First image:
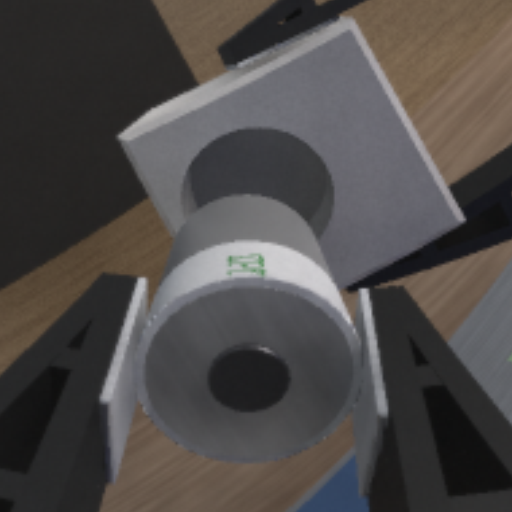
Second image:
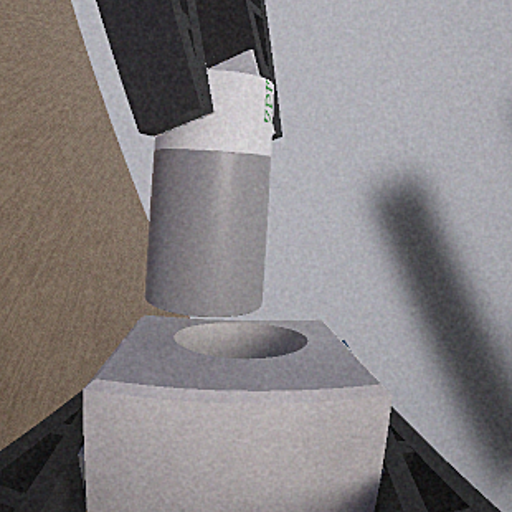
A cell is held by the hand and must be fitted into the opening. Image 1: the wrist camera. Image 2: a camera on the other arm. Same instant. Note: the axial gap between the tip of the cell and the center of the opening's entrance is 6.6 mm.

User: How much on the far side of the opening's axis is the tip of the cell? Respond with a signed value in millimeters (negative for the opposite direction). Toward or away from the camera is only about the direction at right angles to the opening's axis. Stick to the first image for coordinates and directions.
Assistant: 10.6
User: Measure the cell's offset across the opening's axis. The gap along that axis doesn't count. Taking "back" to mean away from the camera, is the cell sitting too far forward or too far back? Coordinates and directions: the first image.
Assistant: too far back
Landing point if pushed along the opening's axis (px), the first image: (246, 251)
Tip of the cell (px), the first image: (244, 262)
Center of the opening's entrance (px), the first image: (257, 199)
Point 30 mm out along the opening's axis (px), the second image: (246, 200)
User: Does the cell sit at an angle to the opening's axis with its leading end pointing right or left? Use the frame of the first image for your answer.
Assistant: Left
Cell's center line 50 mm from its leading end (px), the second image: (217, 82)
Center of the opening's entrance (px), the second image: (240, 338)
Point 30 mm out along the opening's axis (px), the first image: (254, 247)
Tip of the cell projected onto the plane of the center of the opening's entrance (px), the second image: (202, 329)
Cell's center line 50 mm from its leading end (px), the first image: (248, 376)
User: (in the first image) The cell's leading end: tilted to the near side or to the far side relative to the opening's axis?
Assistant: Far side
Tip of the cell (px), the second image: (203, 301)
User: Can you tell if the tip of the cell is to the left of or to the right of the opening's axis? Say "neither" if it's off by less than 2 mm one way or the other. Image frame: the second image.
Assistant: Left
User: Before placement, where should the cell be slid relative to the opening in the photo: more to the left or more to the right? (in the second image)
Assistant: It should be slid more to the right.
